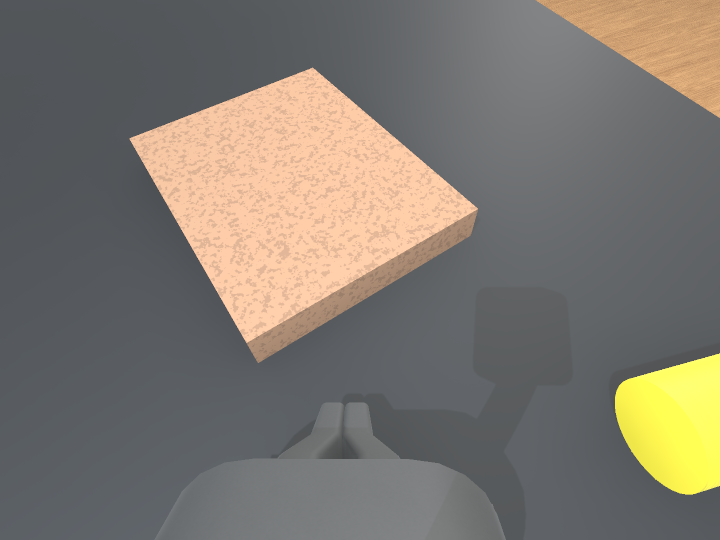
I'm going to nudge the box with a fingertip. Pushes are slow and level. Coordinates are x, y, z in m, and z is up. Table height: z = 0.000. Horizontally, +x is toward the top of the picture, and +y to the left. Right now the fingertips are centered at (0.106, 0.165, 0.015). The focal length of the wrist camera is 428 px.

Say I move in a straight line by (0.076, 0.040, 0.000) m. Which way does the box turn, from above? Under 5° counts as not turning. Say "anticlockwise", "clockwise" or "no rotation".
clockwise
